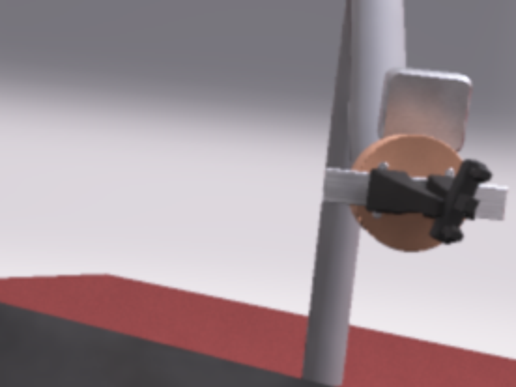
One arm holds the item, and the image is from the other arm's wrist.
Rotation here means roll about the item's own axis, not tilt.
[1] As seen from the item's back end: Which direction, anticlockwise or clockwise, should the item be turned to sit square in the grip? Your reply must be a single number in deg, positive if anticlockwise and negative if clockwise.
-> -18
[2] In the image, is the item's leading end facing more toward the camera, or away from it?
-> Toward
